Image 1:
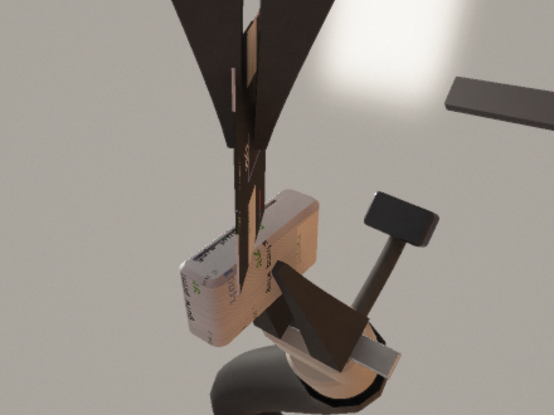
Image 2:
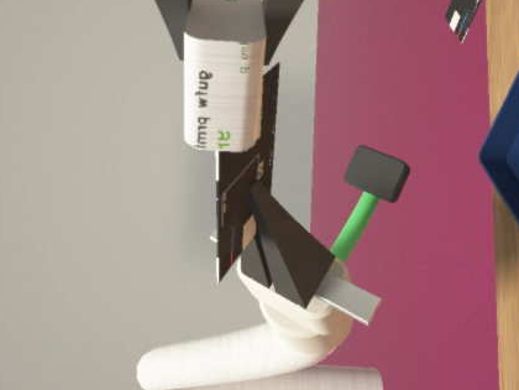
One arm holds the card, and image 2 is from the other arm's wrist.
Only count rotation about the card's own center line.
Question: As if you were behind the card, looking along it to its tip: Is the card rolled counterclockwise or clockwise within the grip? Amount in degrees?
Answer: clockwise, 10°
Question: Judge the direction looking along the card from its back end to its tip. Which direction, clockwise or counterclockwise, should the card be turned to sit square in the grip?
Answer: counterclockwise
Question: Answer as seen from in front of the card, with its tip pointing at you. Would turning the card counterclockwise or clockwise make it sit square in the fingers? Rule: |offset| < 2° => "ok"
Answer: clockwise
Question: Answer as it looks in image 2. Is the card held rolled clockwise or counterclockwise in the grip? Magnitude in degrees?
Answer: counterclockwise, 10°
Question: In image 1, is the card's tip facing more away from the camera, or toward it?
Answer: away
